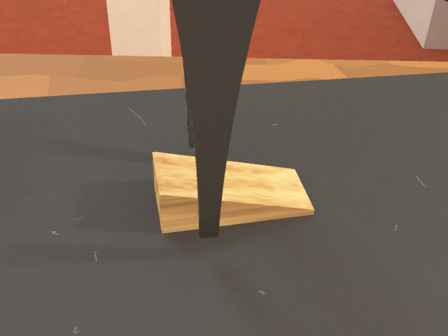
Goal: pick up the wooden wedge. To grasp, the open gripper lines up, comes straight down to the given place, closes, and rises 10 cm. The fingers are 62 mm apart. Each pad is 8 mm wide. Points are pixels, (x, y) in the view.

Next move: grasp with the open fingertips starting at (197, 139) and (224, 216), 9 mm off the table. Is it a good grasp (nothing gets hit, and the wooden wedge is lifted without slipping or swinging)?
Yes.
